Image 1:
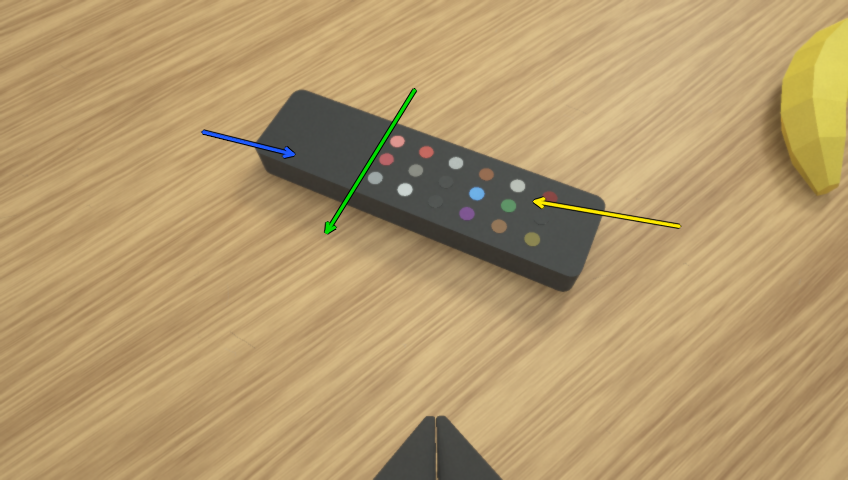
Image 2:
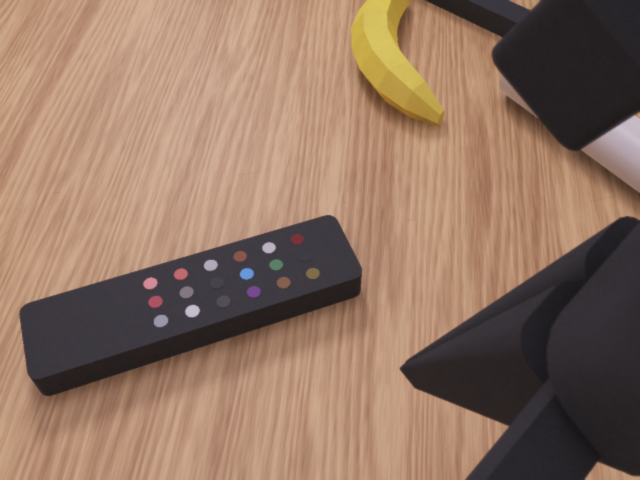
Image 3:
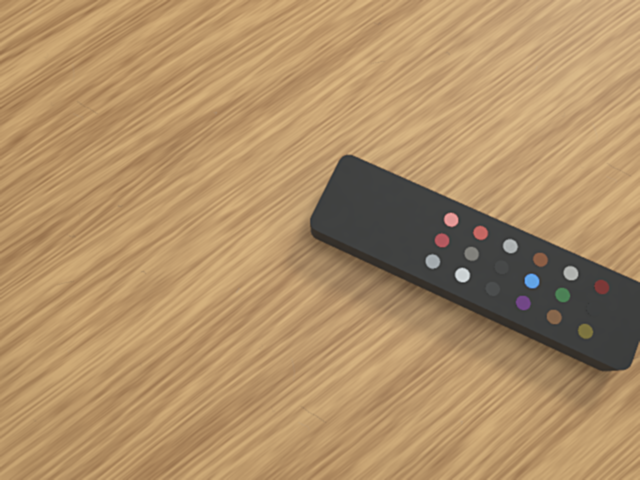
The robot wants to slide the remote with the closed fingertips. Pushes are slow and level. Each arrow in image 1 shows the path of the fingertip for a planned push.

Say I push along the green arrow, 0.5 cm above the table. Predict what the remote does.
It slides, and turns counterclockwise by about 45° (seen from above).
